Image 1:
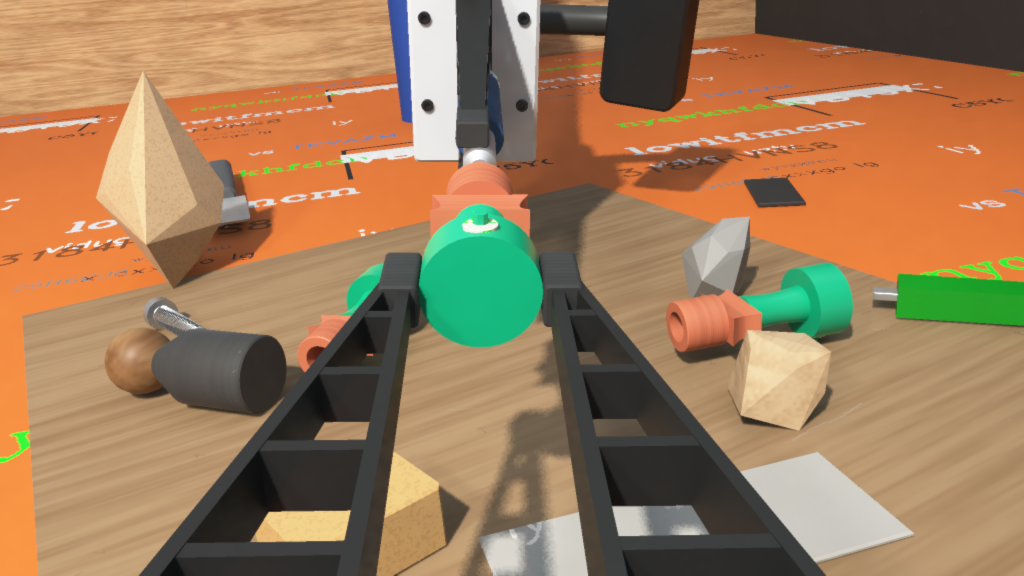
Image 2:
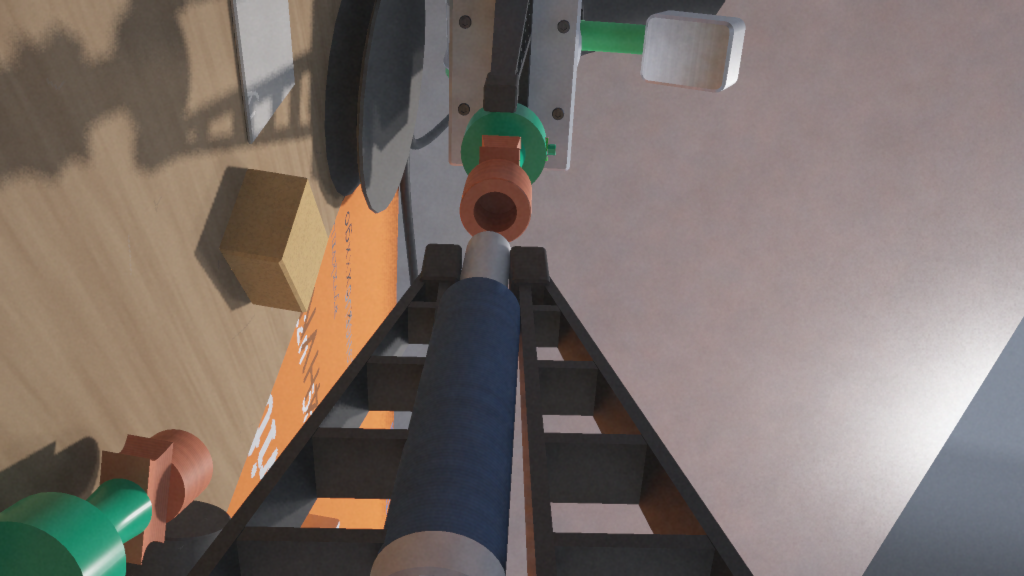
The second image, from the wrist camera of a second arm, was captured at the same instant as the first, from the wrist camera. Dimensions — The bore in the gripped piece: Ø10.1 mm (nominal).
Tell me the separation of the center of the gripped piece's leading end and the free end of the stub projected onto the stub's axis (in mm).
21 mm
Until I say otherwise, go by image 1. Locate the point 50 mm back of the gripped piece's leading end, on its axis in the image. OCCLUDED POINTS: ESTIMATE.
(480, 280)
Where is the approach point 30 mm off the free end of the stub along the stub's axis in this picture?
(479, 207)
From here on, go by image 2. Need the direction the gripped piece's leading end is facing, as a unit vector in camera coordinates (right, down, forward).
[-0.03, 0.45, -0.89]
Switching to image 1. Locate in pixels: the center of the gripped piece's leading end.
(479, 193)
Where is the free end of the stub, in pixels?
(479, 168)
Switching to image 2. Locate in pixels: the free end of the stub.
(489, 248)
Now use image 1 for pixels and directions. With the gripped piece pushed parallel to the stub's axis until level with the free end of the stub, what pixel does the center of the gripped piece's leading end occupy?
(479, 168)
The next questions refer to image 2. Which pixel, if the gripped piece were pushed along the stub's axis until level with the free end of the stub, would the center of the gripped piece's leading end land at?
(489, 248)
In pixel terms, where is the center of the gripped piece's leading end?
(495, 212)
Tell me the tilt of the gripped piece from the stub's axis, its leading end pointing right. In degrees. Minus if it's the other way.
0
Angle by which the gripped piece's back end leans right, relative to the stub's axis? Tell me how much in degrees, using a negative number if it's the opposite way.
0
